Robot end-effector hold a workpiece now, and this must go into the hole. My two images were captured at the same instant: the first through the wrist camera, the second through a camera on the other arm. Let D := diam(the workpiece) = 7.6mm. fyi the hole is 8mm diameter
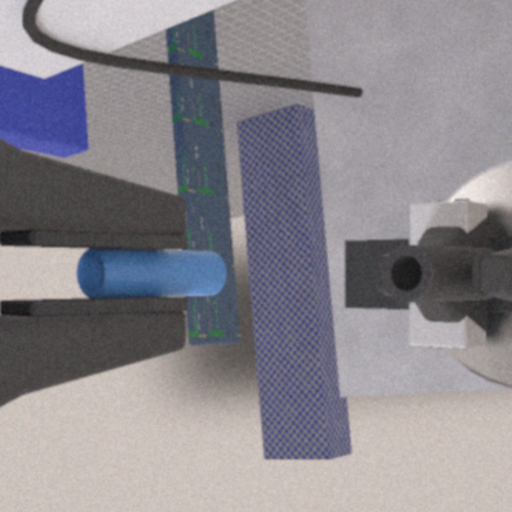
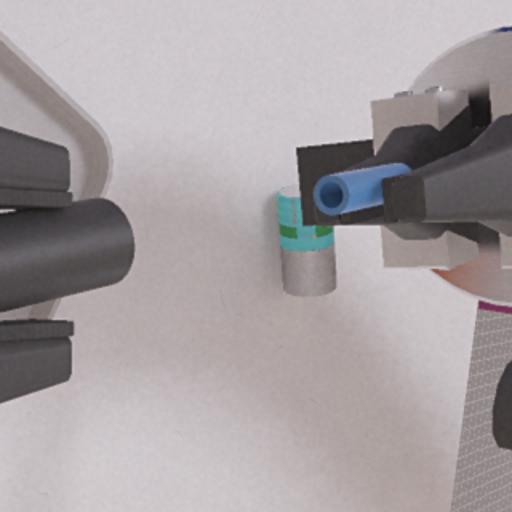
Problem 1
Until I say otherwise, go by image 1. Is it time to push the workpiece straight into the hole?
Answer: Yes. It's lined up and straight, so slide it straight in.
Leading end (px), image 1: x=210, y=273
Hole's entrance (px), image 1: x=406, y=273
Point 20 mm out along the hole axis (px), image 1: x=353, y=273
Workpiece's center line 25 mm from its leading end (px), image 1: x=94, y=273
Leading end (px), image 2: x=331, y=195
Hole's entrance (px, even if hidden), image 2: x=104, y=241
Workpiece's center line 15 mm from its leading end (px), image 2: x=371, y=186
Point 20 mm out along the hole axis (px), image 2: x=190, y=223
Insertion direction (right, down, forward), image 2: [-0.71, 0.17, -0.68]
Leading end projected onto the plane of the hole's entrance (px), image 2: x=104, y=241
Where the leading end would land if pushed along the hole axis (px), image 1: x=406, y=273
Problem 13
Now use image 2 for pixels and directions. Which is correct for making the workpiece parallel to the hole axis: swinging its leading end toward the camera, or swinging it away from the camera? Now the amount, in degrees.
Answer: 0°
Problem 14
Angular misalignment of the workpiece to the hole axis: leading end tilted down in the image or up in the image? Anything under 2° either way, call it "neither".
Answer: neither
